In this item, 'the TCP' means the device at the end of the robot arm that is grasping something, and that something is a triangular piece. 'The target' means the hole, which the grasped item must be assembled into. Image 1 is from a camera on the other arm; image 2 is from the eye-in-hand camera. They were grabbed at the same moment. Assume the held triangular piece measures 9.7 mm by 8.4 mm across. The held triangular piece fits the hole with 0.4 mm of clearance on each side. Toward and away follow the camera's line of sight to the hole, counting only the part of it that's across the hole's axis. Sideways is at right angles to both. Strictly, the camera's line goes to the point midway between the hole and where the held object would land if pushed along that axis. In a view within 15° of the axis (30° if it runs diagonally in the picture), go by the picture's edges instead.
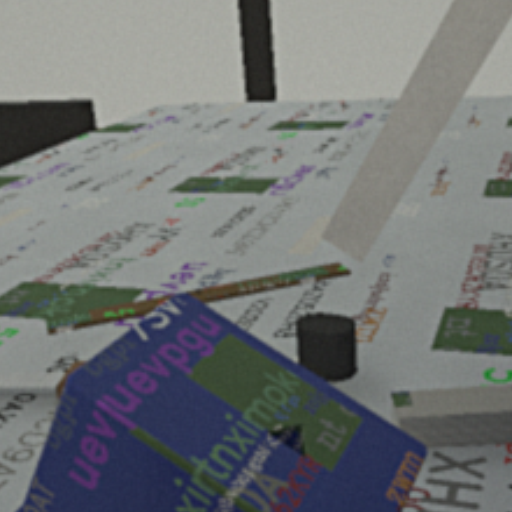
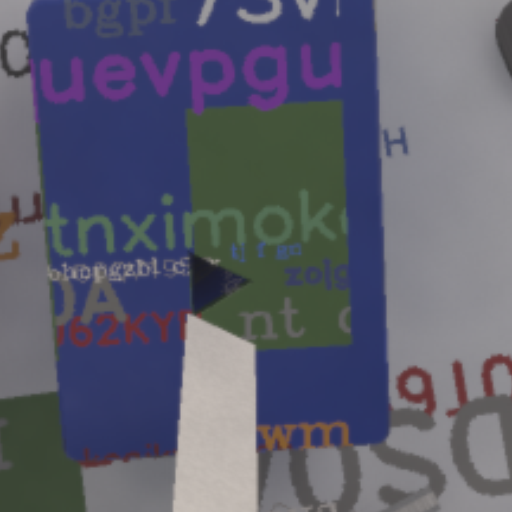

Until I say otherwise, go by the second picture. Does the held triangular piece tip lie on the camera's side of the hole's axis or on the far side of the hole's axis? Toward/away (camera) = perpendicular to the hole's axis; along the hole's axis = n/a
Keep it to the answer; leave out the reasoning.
Camera's side
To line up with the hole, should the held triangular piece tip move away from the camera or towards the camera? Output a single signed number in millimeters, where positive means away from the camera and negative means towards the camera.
+10.0
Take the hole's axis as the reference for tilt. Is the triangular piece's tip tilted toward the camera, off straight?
Yes.
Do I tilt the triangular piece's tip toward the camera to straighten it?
No.
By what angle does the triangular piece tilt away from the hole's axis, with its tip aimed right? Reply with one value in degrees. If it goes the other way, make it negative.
+2
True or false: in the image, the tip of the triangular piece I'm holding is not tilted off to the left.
True
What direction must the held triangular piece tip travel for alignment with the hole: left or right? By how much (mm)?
0.3 mm right
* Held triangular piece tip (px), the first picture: (345, 245)
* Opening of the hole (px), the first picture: (291, 438)
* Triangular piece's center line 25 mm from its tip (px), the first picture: (406, 141)
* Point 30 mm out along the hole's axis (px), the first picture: (347, 341)
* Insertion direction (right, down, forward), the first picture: [-0.37, 0.78, 0.51]
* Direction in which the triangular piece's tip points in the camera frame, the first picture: [-0.39, 0.75, 0.54]
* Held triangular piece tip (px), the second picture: (211, 346)
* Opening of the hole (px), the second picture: (211, 284)
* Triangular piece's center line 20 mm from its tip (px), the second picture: (208, 419)
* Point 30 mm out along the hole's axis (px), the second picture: (213, 360)
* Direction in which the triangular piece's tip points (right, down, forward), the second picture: [0.01, -0.29, 0.96]
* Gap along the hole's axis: 48.9 mm
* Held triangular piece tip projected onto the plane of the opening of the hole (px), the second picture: (208, 224)
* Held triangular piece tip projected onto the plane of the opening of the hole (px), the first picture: (255, 413)
